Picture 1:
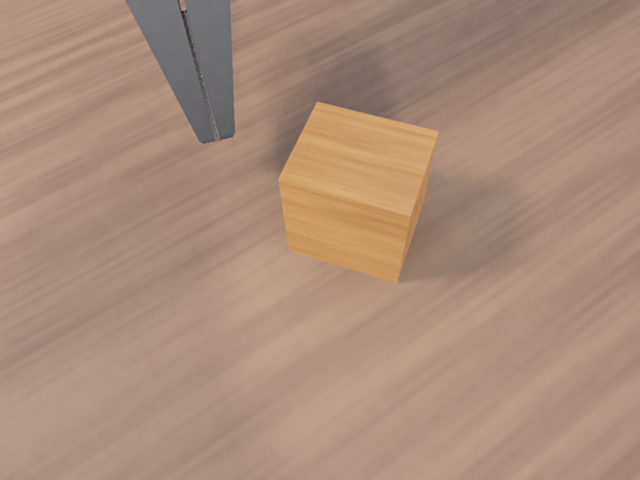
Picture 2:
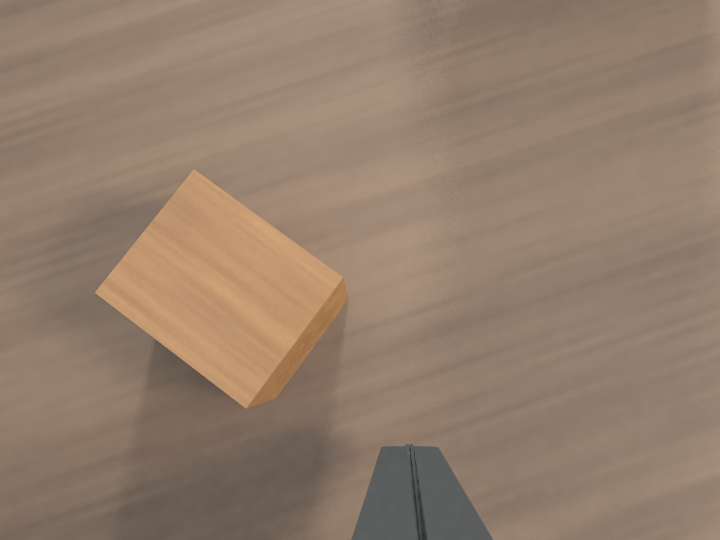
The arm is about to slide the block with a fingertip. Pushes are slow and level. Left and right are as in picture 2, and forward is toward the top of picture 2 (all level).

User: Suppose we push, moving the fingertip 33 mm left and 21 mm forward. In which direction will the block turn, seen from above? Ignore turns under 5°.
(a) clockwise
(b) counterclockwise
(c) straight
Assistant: a
